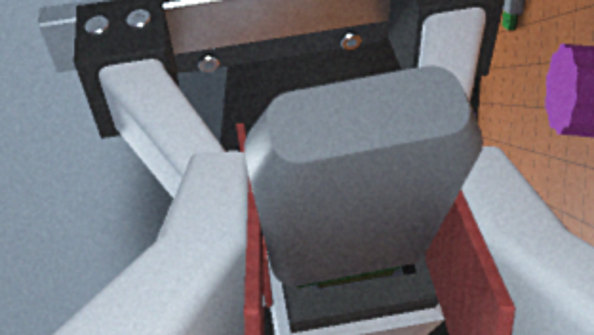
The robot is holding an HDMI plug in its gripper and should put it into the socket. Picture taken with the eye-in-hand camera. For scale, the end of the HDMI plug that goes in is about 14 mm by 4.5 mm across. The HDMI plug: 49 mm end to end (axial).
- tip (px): (344, 261)
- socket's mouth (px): (359, 263)
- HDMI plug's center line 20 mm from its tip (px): (350, 220)
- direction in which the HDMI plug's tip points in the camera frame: [0.08, 0.51, 0.85]
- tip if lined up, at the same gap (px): (360, 259)
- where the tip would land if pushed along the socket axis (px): (343, 265)
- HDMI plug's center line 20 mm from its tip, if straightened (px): (358, 218)
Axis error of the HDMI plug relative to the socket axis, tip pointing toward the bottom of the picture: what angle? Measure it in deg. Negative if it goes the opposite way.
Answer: 0
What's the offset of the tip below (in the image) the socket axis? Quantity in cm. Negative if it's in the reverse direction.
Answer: 0.02
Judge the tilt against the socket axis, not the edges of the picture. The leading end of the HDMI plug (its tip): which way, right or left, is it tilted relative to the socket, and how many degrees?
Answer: Right, 2°
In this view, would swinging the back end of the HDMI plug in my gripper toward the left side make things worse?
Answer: Yes
